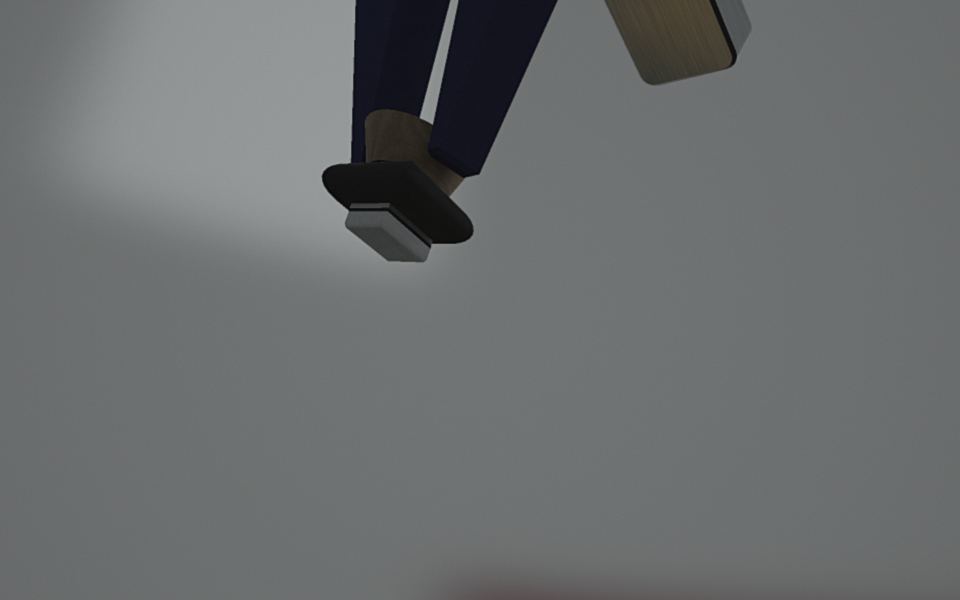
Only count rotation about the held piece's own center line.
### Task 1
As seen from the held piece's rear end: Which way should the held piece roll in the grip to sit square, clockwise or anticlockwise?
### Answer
Clockwise

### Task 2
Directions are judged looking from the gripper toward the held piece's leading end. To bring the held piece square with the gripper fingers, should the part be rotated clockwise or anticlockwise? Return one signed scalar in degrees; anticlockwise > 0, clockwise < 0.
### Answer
-10

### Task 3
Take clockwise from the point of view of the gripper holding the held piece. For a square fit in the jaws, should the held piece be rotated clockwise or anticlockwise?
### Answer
Clockwise

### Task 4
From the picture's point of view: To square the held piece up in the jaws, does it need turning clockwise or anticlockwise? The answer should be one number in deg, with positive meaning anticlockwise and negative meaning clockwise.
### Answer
10
